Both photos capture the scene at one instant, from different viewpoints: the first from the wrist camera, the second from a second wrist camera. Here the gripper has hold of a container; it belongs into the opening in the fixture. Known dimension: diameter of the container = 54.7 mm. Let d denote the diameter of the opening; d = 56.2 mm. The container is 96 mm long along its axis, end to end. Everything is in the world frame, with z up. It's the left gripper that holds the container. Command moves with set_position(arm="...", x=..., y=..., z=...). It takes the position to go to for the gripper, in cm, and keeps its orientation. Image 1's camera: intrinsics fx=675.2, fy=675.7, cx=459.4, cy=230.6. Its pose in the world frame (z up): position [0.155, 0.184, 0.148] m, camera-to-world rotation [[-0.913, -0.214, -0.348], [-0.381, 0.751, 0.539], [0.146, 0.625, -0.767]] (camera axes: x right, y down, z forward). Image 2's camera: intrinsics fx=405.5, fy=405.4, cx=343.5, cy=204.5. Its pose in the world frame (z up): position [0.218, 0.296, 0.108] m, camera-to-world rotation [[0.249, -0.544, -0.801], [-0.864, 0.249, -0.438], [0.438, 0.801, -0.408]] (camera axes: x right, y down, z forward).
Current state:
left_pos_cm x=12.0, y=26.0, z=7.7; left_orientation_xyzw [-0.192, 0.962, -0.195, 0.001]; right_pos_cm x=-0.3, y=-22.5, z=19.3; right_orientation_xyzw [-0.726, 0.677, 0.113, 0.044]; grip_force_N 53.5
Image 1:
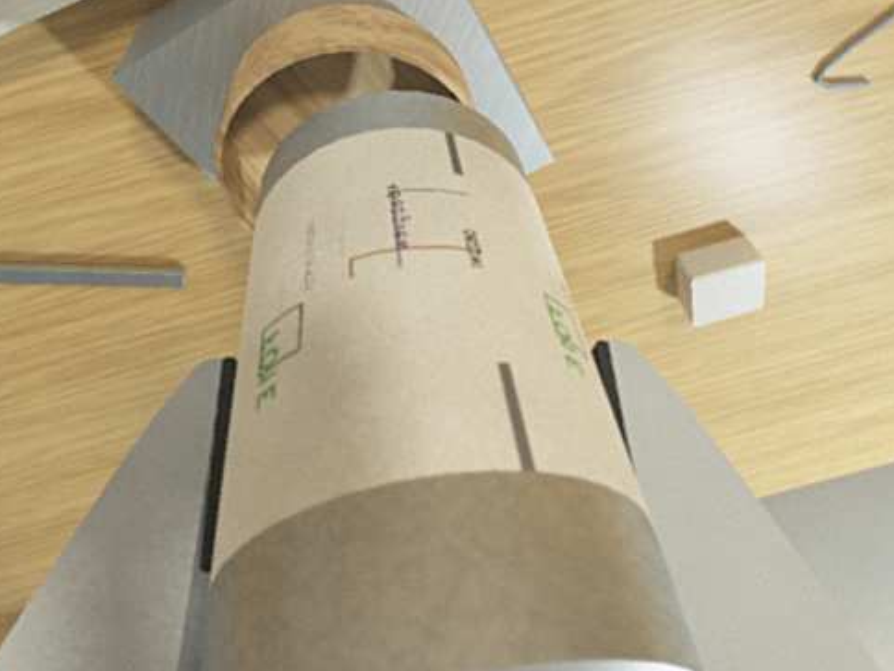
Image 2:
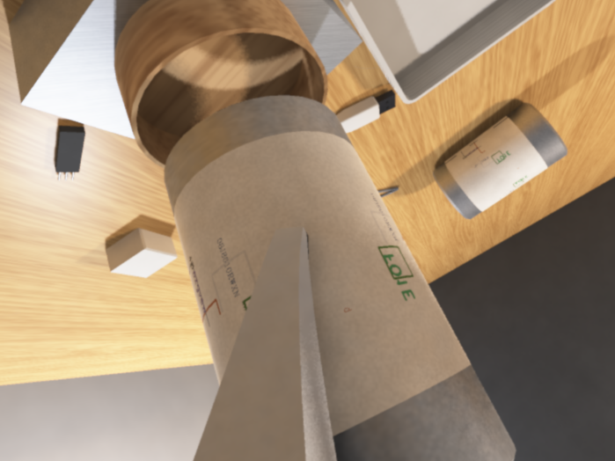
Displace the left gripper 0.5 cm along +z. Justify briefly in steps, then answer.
Now at x=12.0, y=26.0, z=7.7
Move by x=0.0, y=0.0, z=0.5
x: 12.0 + 0.0 = 12.0
y: 26.0 + 0.0 = 26.0
z: 7.7 + 0.5 = 8.2
Answer: set_position(arm="left", x=12.0, y=26.0, z=8.2)
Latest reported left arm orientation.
[-0.192, 0.962, -0.195, 0.001]
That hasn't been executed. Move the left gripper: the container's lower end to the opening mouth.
set_position(arm="left", x=12.8, y=26.2, z=6.6)
